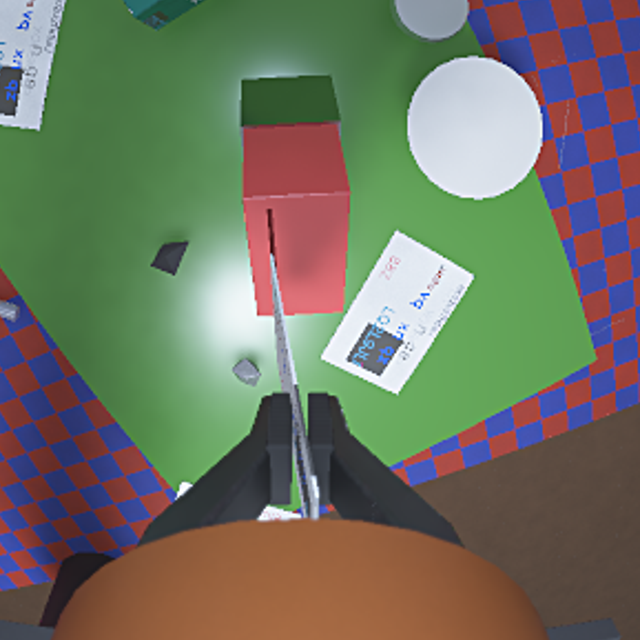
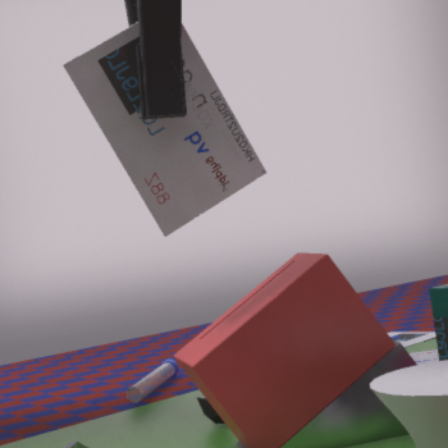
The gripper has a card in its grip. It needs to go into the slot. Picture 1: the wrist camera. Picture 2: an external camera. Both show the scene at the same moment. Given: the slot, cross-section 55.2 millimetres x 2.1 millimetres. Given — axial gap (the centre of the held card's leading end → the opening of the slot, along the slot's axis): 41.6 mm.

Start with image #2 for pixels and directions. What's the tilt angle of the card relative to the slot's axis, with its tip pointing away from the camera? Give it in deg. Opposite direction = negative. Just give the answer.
5
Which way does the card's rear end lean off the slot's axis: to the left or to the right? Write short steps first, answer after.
Tip at (216, 204)
50 mm back along its center line: (159, 106)
If it were straight, that would be at (147, 113)
The difference has a component of 13.7 px to the right
At about 2.3 px/mm, that's 13.7 / 2.3 = 6.0 mm
Its rear end leans asin(6.0 / 50) = 7° that way, so its tip points to the left
So: Right
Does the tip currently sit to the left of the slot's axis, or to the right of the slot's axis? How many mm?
14.2 mm right
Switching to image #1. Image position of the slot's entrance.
(273, 257)
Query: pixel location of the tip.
(274, 313)
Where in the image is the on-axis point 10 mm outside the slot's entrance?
(274, 275)
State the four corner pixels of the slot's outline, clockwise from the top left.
(266, 209), (272, 208), (279, 298), (274, 299)
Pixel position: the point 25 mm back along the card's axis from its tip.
(284, 366)
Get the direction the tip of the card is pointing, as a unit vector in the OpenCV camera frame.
[-0.15, -0.77, 0.62]
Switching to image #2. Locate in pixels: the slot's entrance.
(248, 299)
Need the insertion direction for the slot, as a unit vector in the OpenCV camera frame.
[0.60, 0.79, 0.10]
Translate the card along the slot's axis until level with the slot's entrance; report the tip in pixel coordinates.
(272, 278)
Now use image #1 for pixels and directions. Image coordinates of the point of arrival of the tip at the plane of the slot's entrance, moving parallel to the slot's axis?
(271, 232)
